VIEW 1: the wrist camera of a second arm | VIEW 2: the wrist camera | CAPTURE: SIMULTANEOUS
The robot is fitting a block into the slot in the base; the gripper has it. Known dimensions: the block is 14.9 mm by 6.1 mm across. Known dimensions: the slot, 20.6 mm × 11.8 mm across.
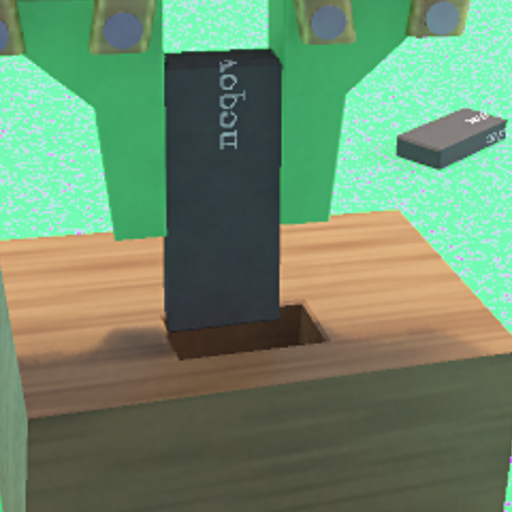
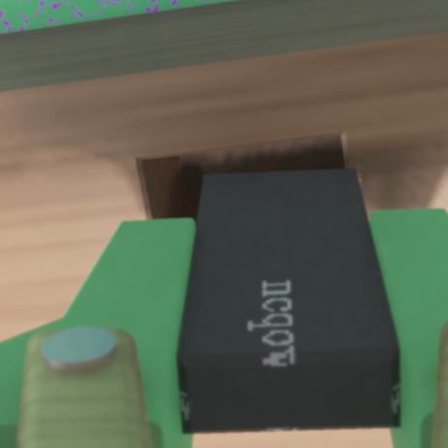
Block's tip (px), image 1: [221, 318]
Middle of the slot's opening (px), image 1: [244, 328]
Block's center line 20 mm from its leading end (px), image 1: [221, 183]
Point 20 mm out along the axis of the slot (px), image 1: [254, 196]
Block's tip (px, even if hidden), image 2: [280, 198]
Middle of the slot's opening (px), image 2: [248, 203]
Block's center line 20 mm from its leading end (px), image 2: [284, 283]
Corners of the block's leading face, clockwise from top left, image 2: [211, 178], [348, 172], [349, 217], [214, 223]
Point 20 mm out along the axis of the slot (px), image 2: [230, 287]
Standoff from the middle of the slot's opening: 2.6 mm
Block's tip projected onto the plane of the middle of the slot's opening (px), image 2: [282, 188]
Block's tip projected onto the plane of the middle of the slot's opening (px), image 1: [220, 335]
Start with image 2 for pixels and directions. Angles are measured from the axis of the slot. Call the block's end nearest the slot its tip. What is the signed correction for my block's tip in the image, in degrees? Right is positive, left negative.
4°
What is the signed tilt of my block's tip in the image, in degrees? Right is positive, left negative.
-4°
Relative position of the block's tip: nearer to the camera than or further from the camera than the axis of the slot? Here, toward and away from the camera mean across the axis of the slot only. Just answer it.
Nearer
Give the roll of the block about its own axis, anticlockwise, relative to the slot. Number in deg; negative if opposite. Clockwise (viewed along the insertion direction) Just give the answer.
-6
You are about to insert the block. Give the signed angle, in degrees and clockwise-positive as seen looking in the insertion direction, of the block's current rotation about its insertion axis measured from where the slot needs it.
+6°
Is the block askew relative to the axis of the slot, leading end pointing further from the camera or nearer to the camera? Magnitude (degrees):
Further, 1°
